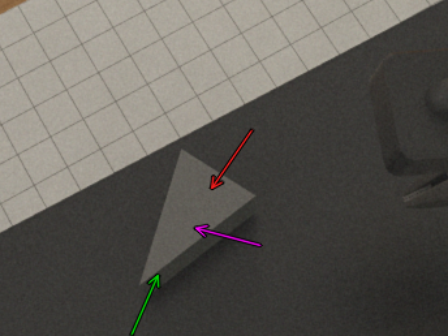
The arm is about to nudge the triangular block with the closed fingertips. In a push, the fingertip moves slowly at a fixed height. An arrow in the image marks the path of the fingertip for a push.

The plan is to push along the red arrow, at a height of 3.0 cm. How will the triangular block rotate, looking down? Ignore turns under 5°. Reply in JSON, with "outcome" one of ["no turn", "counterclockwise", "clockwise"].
{"outcome": "no turn"}
